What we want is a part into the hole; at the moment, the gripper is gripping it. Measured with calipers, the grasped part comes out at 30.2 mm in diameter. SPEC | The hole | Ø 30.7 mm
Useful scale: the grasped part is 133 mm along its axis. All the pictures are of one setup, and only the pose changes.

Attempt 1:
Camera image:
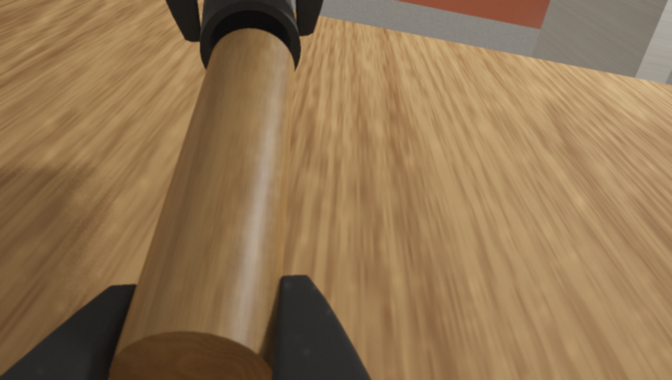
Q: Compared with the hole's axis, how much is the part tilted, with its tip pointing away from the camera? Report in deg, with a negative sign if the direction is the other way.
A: 0
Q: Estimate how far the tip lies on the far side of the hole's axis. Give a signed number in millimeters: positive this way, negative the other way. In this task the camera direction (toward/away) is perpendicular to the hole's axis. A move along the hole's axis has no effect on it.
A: +2.5

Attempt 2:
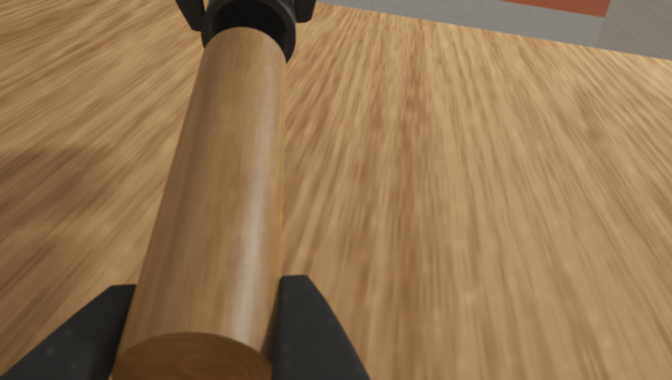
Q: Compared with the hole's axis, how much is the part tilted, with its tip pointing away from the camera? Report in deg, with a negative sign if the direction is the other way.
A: 0
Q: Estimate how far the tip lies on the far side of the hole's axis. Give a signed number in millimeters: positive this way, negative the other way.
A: 0.0

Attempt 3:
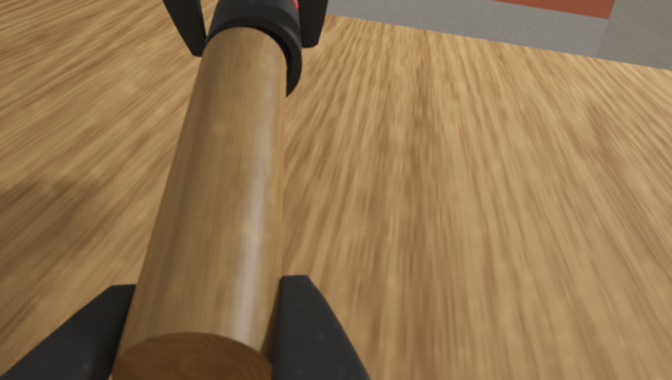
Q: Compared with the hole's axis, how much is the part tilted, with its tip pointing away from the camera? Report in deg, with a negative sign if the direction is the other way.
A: 0
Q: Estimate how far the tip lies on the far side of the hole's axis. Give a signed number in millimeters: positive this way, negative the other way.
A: -2.9

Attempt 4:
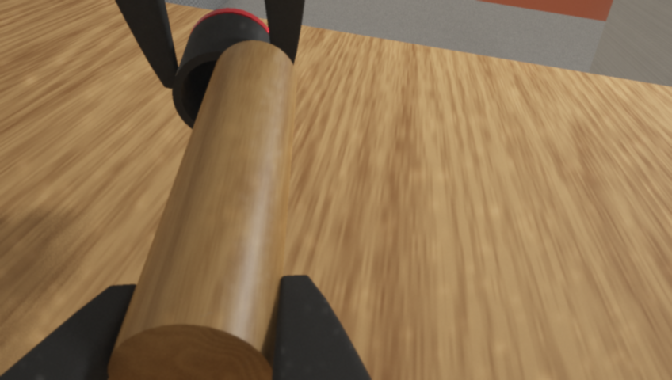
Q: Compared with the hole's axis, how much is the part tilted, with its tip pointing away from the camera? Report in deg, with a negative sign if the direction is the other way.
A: +2
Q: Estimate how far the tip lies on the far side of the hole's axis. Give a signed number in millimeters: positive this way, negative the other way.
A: -10.2

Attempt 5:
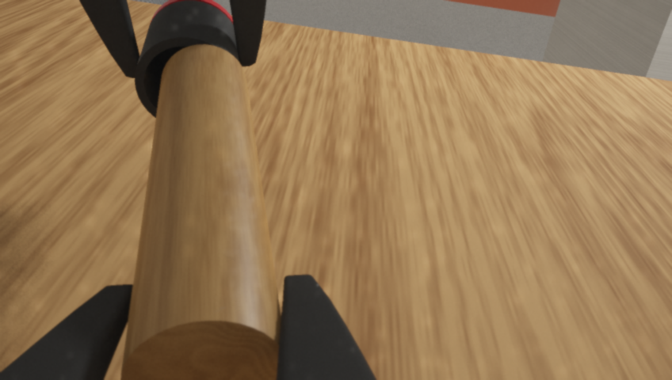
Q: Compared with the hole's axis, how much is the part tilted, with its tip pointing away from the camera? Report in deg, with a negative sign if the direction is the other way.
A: +4
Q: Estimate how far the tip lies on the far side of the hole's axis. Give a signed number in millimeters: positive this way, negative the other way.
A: -2.6

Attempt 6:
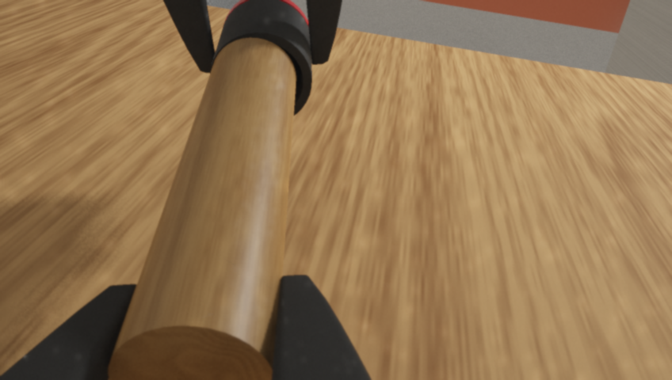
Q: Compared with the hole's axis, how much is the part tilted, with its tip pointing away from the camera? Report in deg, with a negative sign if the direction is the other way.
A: +1
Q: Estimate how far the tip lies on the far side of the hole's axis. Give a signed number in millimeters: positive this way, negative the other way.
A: -1.6
